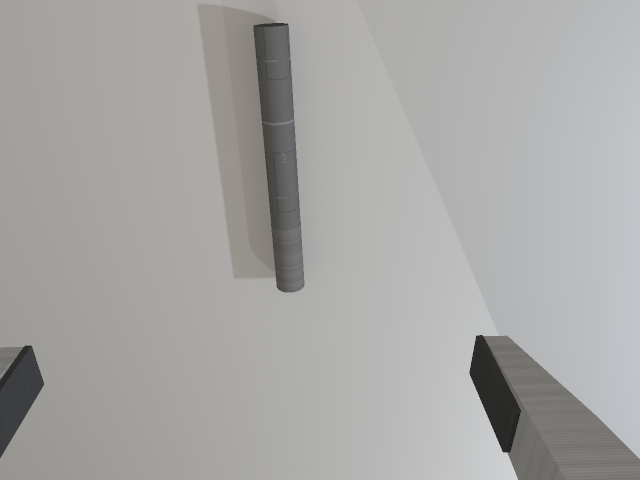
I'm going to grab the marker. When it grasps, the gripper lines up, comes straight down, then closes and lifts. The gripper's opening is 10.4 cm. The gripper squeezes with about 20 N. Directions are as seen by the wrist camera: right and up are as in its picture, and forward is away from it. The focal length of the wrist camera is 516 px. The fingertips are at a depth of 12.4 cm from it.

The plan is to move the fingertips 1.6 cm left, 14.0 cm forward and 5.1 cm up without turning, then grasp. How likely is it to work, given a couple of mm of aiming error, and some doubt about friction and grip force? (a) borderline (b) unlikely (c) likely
b
